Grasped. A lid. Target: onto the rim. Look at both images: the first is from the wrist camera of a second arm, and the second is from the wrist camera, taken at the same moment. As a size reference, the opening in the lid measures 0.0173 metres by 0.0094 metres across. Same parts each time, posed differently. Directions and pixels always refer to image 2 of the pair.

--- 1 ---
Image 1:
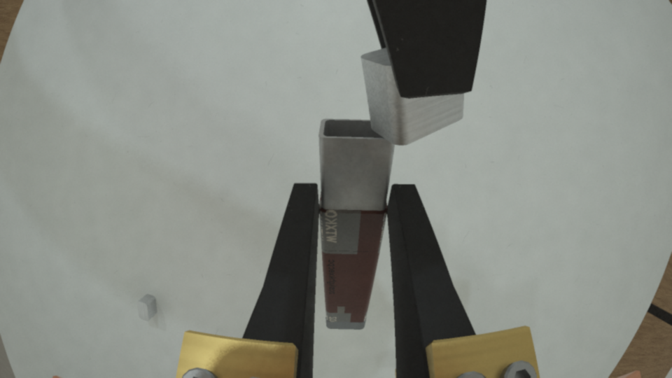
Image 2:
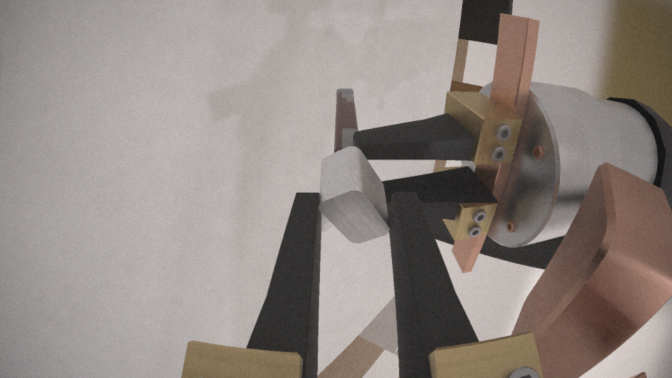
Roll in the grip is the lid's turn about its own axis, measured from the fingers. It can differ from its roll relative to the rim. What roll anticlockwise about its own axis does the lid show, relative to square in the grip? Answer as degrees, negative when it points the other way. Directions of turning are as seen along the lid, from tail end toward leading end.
30
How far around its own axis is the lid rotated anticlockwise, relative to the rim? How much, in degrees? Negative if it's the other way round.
30
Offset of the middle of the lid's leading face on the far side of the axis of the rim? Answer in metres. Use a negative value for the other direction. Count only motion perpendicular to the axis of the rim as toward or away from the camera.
-0.013
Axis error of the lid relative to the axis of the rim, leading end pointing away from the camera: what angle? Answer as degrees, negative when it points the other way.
-11
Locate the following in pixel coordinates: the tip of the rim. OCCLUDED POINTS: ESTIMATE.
[348, 204]
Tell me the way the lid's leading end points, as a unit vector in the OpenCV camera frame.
[0.00, -0.72, 0.70]
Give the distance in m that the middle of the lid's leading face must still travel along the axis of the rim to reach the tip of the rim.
0.003 m

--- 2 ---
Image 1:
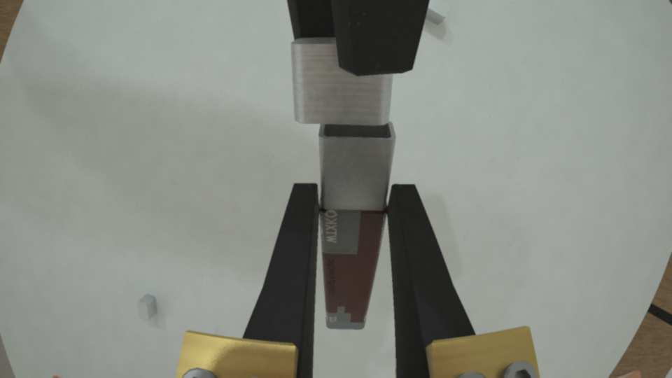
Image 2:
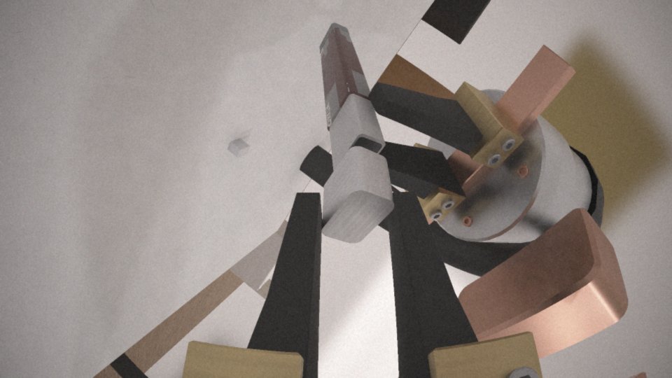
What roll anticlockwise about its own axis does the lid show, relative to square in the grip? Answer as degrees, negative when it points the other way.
-28
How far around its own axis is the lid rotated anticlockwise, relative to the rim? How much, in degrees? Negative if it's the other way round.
0
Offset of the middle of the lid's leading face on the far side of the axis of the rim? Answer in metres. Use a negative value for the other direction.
0.003
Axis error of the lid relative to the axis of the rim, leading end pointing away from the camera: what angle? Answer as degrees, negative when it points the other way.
3
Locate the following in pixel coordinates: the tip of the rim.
[358, 158]
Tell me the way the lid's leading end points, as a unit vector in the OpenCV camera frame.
[0.00, -0.72, 0.70]
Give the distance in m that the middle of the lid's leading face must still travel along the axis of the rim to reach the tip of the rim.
0.003 m

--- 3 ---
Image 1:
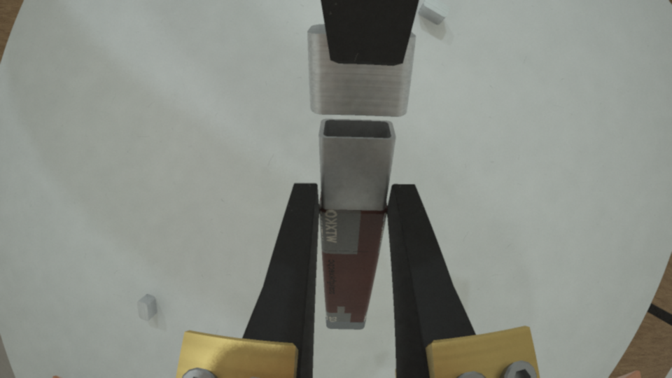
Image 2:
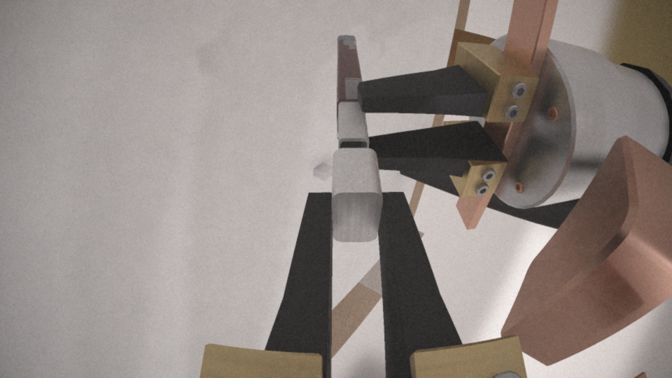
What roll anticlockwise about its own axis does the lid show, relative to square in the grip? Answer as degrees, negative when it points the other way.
0
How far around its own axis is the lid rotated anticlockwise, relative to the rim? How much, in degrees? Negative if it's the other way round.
0
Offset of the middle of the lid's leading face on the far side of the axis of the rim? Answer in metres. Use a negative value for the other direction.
0.000
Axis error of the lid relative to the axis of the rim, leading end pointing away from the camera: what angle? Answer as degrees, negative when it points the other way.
0
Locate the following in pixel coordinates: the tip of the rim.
[353, 161]
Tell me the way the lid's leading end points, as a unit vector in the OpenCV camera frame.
[0.00, -0.72, 0.70]
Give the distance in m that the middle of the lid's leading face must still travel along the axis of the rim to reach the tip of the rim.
0.006 m

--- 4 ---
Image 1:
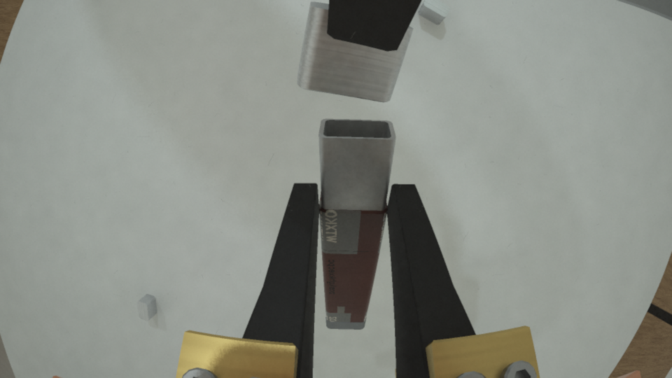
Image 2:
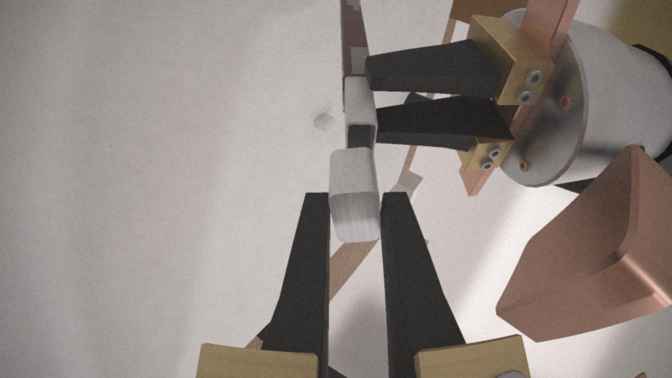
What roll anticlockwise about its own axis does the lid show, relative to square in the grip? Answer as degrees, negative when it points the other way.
7
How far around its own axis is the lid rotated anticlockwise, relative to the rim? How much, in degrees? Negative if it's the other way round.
7
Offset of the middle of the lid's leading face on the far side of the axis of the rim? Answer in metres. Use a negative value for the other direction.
0.003
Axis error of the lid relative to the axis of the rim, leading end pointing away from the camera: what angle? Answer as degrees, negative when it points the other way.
12
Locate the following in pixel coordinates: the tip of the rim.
[360, 142]
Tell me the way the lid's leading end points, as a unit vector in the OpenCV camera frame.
[0.00, -0.72, 0.70]
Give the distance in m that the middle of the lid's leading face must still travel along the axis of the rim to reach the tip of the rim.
0.009 m

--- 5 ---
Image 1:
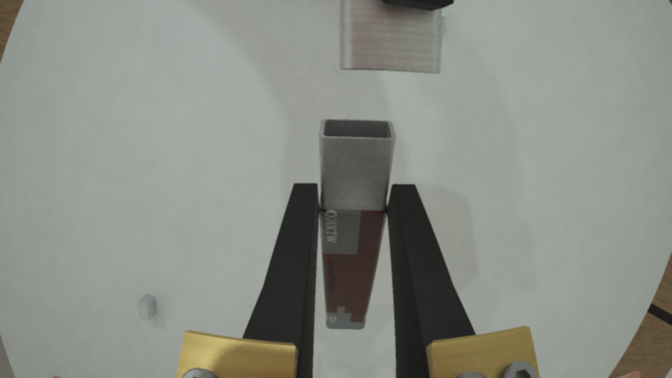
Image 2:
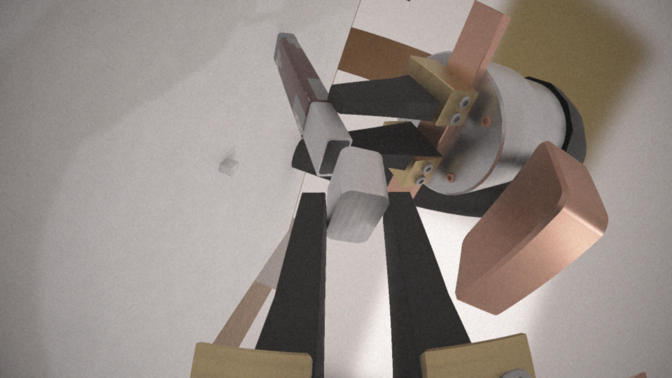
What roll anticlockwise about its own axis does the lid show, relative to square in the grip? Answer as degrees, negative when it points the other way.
-15
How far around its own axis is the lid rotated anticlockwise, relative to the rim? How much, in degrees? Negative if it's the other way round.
0
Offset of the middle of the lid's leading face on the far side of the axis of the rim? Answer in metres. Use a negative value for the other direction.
-0.005
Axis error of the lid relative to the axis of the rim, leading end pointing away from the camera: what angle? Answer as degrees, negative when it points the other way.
9
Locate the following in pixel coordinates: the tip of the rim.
[333, 157]
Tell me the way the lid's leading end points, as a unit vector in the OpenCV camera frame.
[0.00, -0.72, 0.70]
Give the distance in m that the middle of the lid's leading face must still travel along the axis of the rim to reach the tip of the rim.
0.014 m

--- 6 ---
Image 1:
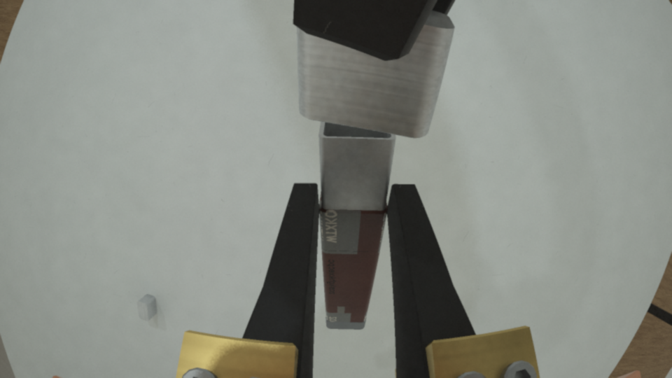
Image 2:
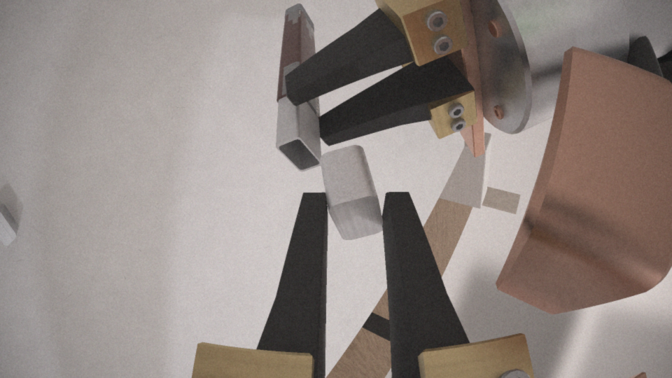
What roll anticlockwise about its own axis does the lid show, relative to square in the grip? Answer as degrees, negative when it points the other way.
12
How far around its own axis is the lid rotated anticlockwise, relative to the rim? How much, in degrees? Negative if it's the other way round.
-11
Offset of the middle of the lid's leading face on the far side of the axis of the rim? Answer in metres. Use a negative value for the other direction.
-0.007
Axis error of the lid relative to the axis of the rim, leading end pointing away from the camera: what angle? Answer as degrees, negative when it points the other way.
4
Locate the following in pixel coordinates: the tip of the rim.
[299, 155]
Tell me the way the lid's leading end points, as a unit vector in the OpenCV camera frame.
[-0.16, -0.80, 0.58]
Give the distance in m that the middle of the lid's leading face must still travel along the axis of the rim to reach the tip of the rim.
0.012 m
